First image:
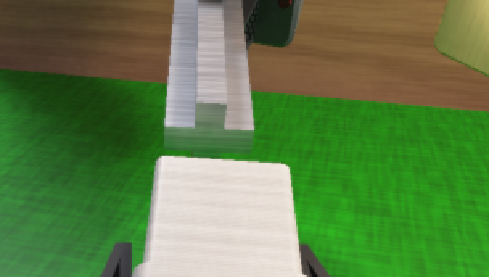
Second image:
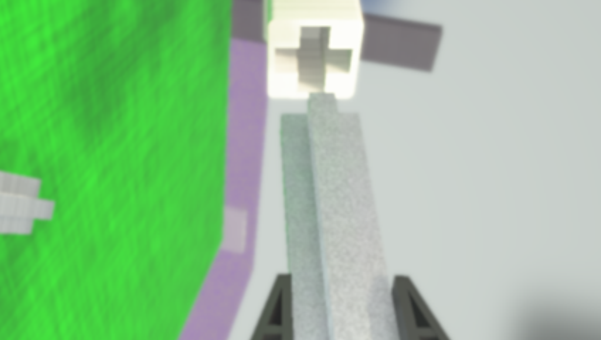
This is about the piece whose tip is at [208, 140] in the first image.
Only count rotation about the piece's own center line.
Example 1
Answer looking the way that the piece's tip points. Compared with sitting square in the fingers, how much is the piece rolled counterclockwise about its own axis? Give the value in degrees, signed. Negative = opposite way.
0
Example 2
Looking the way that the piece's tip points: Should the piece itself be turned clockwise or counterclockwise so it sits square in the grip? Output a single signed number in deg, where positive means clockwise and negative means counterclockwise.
0
